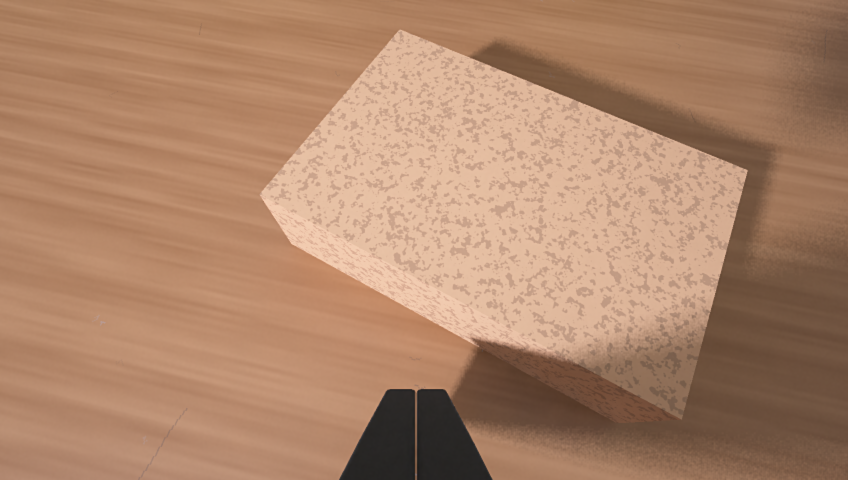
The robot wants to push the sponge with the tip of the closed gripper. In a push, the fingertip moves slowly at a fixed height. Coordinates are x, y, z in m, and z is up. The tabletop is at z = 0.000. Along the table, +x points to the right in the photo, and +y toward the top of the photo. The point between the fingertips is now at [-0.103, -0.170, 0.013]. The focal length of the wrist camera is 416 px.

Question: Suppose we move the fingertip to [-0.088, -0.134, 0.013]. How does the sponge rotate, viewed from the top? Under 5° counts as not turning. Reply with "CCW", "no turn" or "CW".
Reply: no turn

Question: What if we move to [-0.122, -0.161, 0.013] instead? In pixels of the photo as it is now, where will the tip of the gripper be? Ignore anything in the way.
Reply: [329, 377]
